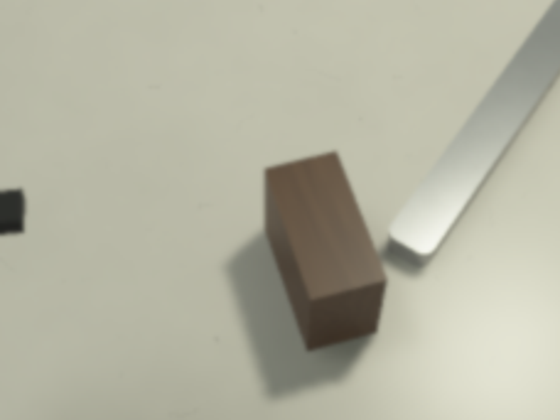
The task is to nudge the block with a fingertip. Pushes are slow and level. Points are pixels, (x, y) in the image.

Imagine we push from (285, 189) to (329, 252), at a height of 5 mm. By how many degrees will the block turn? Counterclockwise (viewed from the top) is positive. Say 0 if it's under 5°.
-14
